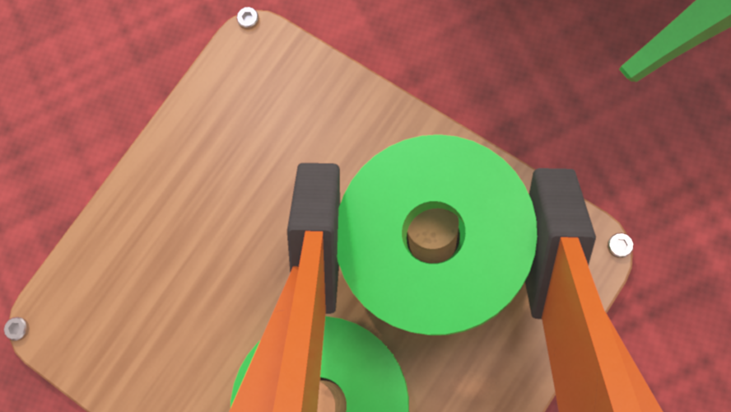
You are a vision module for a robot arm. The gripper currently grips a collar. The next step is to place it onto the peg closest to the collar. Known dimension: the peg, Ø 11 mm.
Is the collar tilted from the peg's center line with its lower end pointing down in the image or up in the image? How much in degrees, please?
2.7° up
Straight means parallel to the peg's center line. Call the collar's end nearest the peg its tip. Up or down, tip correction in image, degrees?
Down 2.7°
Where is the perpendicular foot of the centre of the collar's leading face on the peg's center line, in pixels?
[432, 220]
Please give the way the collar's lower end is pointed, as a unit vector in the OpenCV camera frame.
[0.17, 0.16, 0.97]
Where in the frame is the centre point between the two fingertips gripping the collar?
[432, 208]
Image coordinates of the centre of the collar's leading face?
[436, 238]
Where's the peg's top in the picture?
[432, 222]
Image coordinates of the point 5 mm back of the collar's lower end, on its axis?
[434, 234]
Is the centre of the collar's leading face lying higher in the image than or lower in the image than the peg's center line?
Lower
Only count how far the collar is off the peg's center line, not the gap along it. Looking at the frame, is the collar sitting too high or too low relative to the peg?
Too low
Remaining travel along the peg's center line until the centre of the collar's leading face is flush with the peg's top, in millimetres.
Hard to tell from nearly end-on: probably 0 to 7 mm. A look from the side would help.
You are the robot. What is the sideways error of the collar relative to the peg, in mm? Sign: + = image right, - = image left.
+0.8 mm
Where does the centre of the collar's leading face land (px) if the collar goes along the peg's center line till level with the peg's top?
[436, 240]
